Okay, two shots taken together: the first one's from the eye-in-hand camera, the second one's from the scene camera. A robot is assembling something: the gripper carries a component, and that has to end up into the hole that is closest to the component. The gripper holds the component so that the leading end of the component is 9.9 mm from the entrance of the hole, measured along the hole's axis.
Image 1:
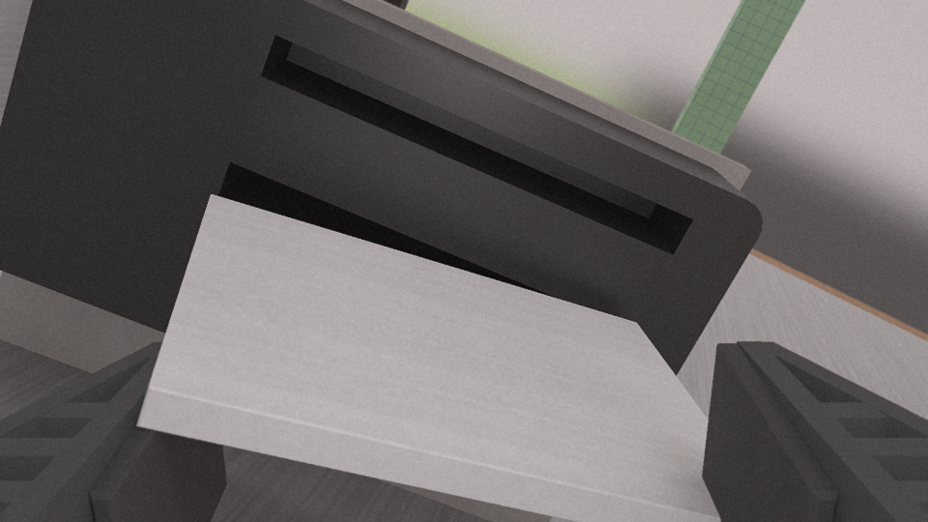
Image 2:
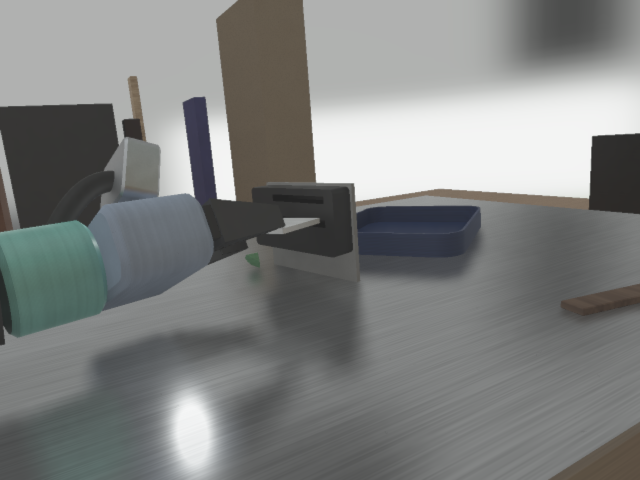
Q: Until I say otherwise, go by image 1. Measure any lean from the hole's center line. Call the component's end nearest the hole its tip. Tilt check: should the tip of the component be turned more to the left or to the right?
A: right

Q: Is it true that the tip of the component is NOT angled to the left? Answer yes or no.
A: no

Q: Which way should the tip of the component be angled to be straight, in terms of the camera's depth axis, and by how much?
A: Away from the camera, 3°

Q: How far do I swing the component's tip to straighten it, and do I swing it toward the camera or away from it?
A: 3°, away from the camera

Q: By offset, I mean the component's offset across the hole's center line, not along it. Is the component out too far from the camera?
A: No

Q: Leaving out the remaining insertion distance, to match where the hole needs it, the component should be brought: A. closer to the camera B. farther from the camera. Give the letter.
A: B

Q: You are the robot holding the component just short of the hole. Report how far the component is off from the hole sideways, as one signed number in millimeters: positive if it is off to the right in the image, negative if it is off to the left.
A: +0.8 mm

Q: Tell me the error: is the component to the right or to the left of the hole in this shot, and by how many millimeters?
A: To the right, 0.8 millimeters

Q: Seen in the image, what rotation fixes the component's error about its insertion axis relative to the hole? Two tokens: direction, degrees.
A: clockwise 2

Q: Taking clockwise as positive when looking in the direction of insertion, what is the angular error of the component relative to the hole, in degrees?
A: -2°

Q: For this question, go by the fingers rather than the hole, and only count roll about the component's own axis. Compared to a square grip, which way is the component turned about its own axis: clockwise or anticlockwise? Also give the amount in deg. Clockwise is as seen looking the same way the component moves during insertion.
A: 22 degrees clockwise
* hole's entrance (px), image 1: (430, 266)
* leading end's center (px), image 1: (435, 275)
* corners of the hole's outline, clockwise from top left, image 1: (230, 161), (631, 329), (613, 361), (216, 199)
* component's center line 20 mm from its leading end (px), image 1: (457, 345)
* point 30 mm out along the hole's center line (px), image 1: (420, 355)
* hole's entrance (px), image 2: (298, 221)
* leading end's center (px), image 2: (289, 220)
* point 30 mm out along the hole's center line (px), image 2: (271, 227)
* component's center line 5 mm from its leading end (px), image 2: (285, 221)
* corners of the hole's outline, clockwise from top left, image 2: (274, 215), (324, 220), (325, 228), (274, 222)
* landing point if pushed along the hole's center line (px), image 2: (298, 218)
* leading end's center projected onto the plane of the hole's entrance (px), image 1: (437, 251)
